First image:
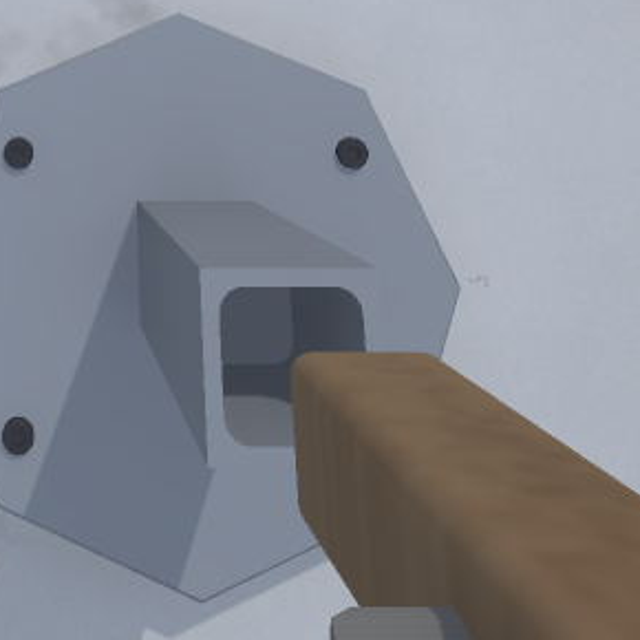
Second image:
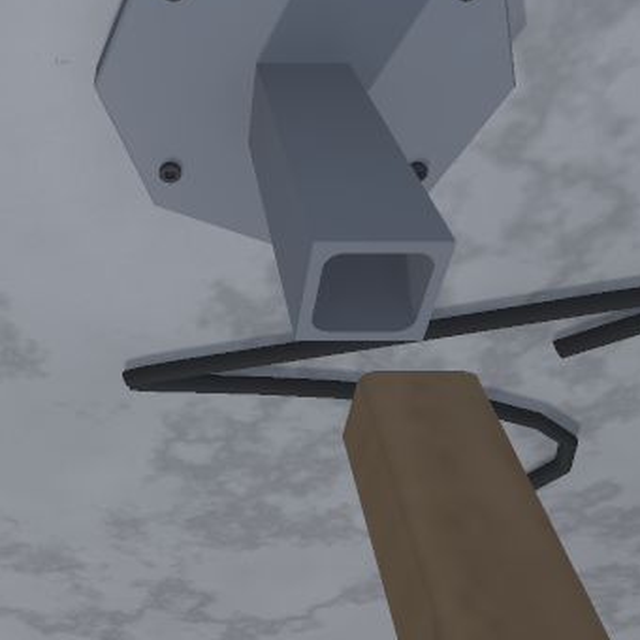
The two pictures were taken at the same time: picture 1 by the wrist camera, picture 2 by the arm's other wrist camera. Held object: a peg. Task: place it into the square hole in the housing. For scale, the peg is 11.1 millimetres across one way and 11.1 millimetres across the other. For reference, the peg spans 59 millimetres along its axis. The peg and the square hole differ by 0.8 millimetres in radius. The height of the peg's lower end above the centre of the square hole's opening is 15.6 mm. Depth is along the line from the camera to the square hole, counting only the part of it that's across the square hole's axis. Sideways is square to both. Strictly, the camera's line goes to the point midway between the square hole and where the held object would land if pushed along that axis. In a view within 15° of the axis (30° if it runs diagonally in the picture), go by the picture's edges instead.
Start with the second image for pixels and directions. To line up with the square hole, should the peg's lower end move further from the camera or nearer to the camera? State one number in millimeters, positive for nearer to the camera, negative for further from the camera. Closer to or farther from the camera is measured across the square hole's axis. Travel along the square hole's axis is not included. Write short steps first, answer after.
The second image: tip at [406, 406], square hole at [371, 294]
The first image: tip at [371, 437], square hole at [294, 365]
Let g be the gap along the axis, d the offset away from the second image's camera, and s the offset to the right in the second image
s ≈ -0.8 mm
In the second image it looks 10.9 mm out along the axis: 0.73 g + 0.68 d = 10.9
In the first image it looks 6.4 mm out along the axis: 0.35 g - 0.89 d - 0.31 s = 6.4
Solving: g = 15.6 mm, d = -0.8 mm
Answer: -0.8
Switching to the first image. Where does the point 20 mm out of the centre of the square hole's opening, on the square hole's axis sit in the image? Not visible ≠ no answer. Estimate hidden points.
[379, 455]
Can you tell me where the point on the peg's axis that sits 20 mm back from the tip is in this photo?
[516, 586]
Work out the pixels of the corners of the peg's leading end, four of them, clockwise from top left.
[287, 351], [441, 351], [458, 527], [298, 527]
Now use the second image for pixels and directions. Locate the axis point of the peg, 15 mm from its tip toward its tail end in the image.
[468, 571]
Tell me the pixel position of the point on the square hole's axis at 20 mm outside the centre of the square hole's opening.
[432, 450]
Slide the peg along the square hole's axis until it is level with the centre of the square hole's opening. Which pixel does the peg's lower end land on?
[362, 291]
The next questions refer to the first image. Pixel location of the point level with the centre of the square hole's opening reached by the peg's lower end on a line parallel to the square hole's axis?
[306, 370]
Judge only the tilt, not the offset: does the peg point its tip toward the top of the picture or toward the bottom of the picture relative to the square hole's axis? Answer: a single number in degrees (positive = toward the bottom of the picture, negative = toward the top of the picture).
0
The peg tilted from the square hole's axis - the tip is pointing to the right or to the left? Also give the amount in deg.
0°
